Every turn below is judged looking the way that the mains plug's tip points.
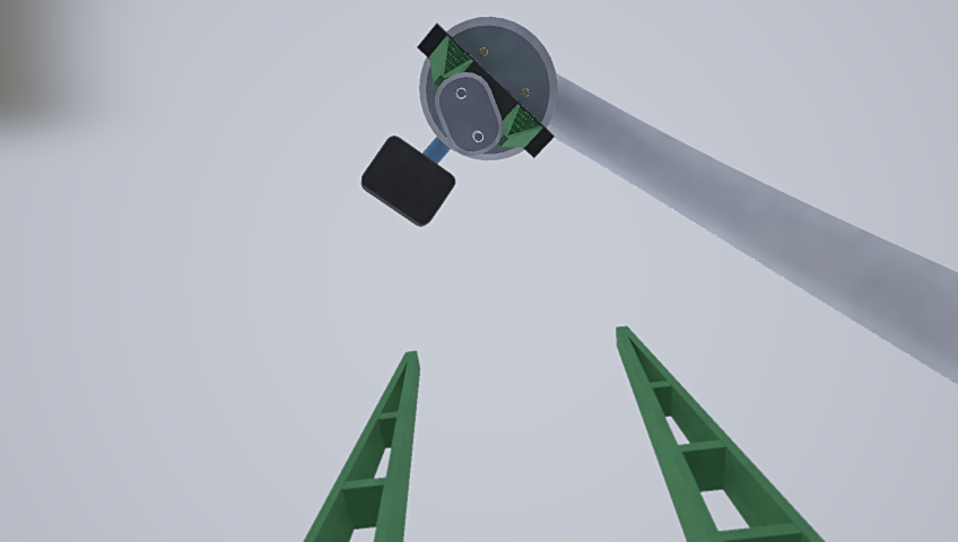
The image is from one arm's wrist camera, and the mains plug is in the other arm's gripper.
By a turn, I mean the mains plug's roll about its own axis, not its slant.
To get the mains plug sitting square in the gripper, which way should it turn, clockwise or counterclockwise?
Clockwise
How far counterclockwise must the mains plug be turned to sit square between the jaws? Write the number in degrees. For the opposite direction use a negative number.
-26
